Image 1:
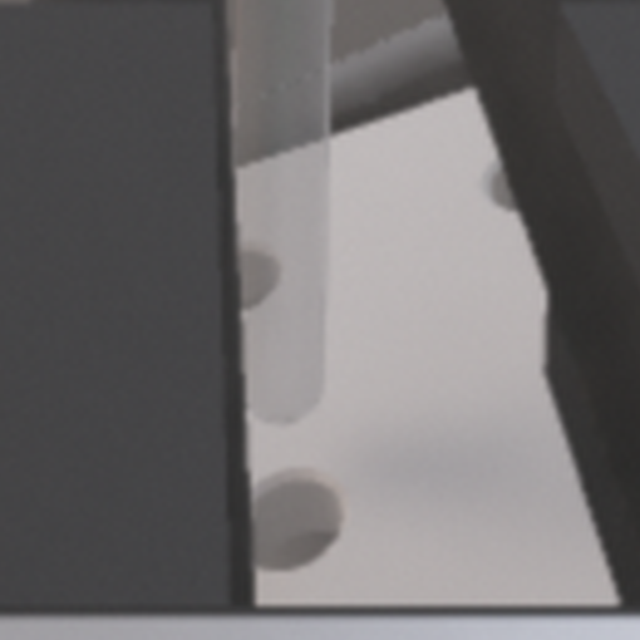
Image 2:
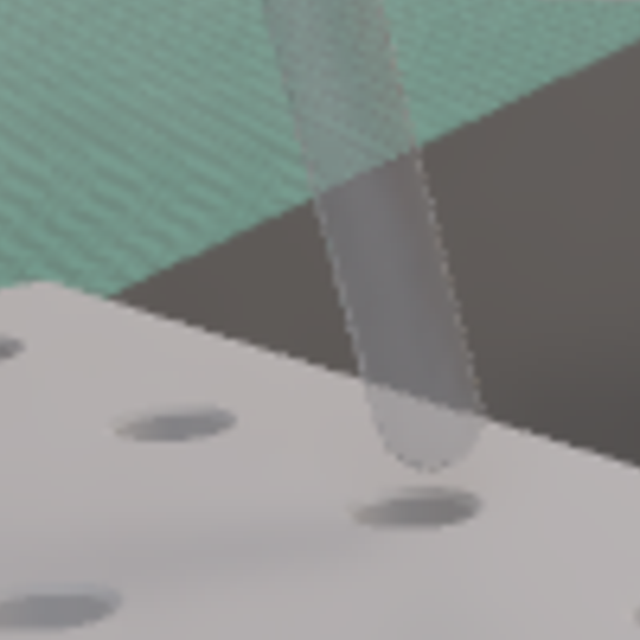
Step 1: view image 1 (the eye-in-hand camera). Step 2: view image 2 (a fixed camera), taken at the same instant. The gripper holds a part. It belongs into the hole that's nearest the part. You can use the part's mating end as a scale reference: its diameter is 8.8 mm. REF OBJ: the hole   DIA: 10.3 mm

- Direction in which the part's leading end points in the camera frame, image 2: [0.15, 0.83, 0.53]
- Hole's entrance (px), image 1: (288,518)
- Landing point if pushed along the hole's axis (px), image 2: (443,528)
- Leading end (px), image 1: (278,415)
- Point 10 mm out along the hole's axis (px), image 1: (259,436)
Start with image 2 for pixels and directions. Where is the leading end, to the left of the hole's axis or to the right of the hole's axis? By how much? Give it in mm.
Right, 2.4 mm
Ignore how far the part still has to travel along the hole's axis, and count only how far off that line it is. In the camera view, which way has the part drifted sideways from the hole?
To the right
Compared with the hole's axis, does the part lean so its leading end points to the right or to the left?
Right
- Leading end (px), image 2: (440,460)
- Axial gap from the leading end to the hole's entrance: 5.9 mm
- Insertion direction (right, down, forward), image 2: [0.00, 0.96, 0.28]
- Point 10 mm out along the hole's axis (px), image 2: (409,393)
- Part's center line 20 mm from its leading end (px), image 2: (386,251)
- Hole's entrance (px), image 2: (413,507)
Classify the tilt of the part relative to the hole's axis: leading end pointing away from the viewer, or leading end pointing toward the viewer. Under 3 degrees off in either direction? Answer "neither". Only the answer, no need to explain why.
Away
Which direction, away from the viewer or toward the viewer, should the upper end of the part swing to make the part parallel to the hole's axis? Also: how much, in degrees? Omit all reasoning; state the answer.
Away, 15 degrees
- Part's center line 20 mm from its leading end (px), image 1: (280,226)
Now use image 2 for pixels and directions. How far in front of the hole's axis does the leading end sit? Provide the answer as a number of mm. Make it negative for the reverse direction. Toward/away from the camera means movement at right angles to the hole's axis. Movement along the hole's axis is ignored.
6.1
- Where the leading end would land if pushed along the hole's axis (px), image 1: (295,462)
